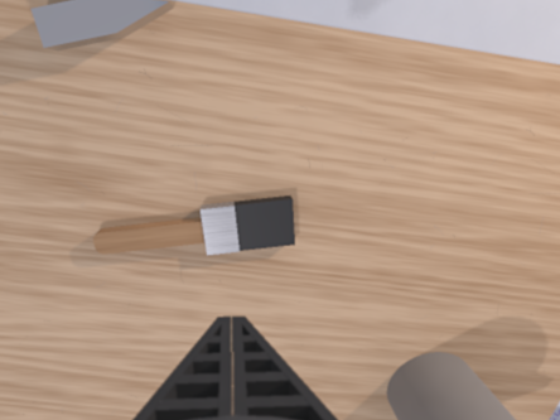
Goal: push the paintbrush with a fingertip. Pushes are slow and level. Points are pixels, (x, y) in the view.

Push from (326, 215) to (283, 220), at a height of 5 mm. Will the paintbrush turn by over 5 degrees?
No.

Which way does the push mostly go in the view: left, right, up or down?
left
